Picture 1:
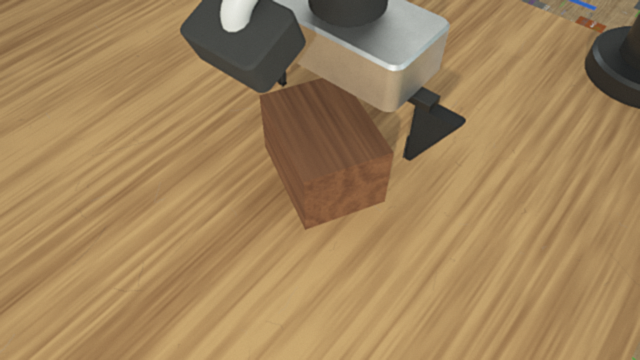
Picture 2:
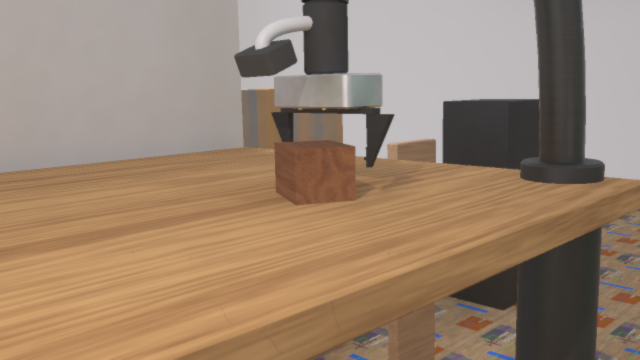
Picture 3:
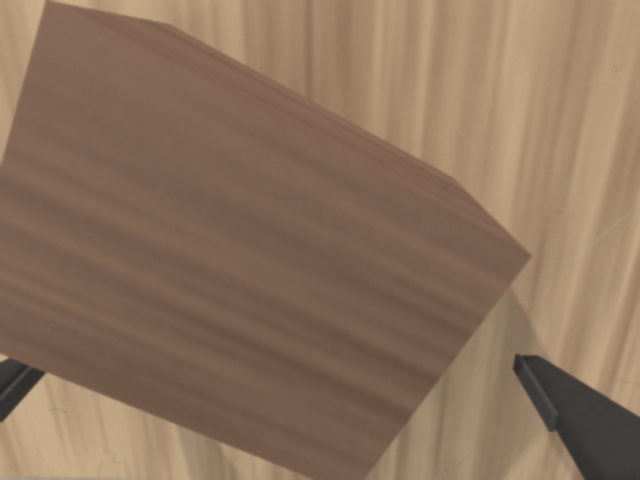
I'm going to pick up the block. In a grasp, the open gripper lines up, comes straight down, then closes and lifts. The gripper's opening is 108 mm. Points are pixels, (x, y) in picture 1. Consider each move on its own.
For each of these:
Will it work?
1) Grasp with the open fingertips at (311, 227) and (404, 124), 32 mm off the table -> No.
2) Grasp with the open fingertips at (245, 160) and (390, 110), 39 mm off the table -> Yes.
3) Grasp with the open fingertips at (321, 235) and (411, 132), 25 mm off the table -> No.
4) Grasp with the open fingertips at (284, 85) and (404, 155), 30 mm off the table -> No.
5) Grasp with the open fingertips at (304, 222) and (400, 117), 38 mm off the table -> No.
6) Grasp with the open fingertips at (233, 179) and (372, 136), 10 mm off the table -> Yes.
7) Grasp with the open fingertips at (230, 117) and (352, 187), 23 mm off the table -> No.
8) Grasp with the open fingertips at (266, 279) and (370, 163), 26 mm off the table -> No.
